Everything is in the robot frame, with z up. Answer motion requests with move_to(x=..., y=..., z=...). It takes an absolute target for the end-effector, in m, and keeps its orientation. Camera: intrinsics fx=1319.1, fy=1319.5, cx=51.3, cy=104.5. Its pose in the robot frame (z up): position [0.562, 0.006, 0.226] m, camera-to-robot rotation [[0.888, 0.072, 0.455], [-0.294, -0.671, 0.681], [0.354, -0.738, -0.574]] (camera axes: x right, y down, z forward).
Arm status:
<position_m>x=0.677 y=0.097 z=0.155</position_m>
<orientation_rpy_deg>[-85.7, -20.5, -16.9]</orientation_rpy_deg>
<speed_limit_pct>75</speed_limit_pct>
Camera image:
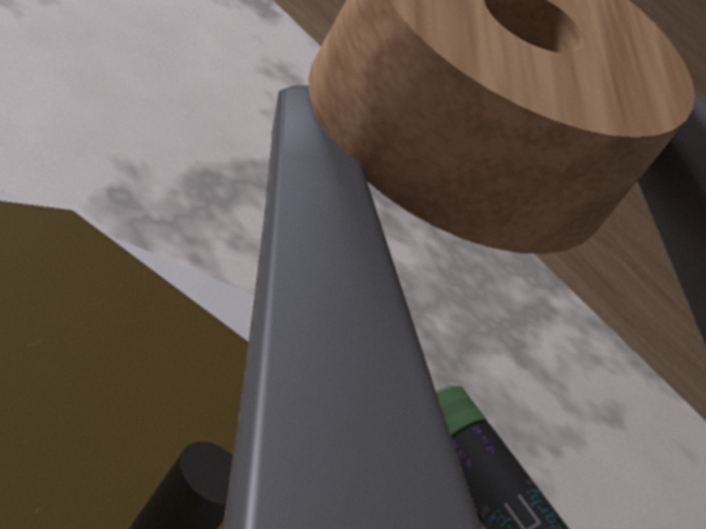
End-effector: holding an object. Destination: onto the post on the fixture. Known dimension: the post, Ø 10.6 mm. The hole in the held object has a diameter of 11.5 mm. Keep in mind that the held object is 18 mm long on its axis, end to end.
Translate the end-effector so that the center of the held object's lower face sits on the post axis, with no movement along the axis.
move_to(x=0.678, y=0.097, z=0.155)
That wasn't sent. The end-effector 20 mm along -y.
move_to(x=0.677, y=0.077, z=0.155)
